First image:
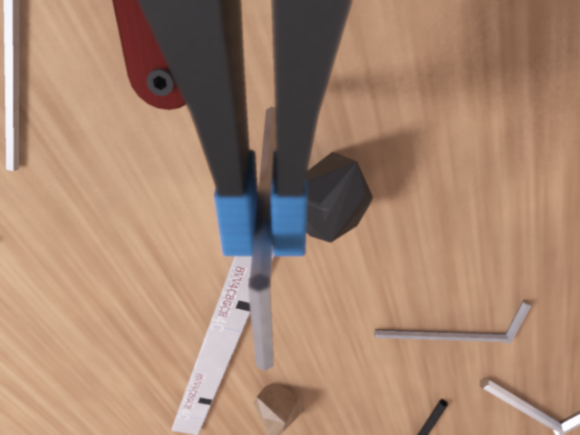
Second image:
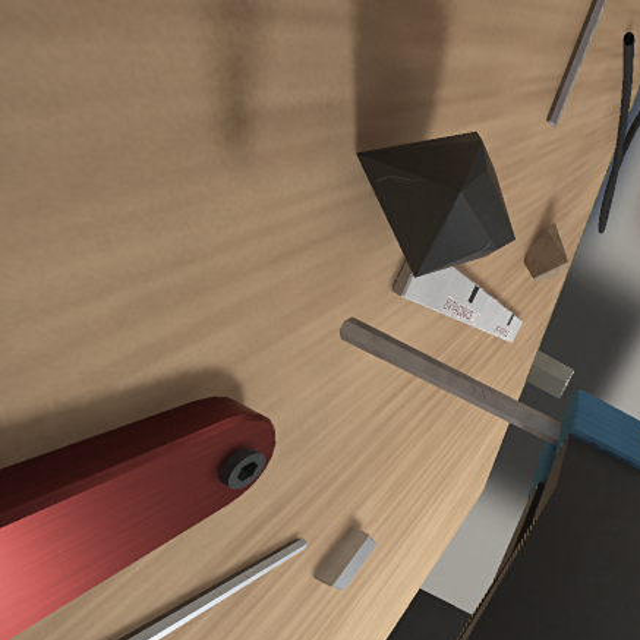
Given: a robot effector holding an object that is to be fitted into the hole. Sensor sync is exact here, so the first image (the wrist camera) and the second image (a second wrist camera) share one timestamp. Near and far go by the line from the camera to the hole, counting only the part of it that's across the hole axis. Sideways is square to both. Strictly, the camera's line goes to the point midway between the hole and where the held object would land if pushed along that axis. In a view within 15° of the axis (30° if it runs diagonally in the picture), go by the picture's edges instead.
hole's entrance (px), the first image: (159,83)
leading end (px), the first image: (272,112)
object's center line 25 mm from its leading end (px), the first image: (269,154)
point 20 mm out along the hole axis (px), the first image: (144,101)
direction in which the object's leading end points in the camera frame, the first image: [0.00, -0.65, 0.76]
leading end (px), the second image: (345,327)
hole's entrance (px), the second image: (247,471)
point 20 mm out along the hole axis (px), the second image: (337,517)
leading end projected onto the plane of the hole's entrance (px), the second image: (298,301)
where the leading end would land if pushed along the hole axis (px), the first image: (271,103)

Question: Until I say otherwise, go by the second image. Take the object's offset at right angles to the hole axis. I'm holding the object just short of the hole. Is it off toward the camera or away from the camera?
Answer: It's off toward the camera.

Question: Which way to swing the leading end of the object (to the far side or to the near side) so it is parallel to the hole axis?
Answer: far side

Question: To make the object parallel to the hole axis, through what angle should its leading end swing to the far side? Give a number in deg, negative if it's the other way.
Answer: 8.2

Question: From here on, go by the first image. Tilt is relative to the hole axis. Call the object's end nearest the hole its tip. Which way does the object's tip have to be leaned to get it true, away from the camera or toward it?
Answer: Away
